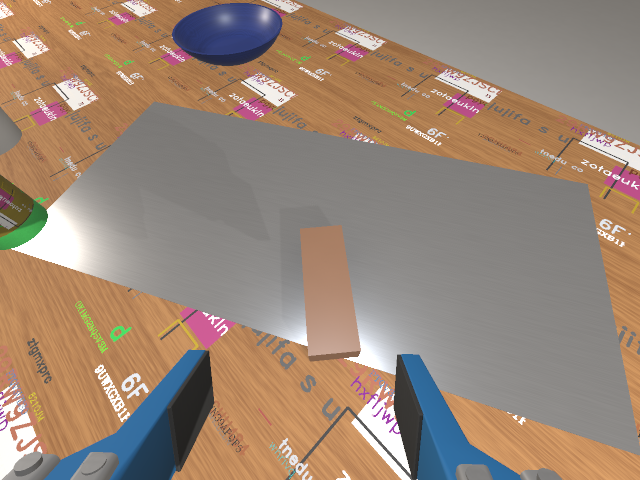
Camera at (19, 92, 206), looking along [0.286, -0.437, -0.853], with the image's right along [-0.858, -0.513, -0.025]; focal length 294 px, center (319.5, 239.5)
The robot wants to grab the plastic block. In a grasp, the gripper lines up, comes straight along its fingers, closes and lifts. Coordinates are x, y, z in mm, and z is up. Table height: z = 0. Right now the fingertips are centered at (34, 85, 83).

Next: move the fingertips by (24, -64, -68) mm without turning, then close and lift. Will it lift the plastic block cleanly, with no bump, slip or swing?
Yes.

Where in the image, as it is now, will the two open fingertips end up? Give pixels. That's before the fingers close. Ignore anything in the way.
(281, 284) and (381, 285)

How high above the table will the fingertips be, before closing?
15 mm
